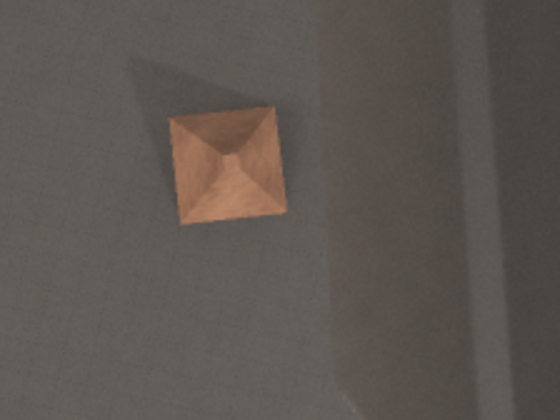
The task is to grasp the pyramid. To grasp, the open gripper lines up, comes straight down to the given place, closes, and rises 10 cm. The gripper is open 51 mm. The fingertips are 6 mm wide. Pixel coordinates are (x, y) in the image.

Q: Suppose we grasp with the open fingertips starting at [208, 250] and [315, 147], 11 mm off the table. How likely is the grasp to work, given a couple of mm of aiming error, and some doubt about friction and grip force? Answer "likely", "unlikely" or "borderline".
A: unlikely
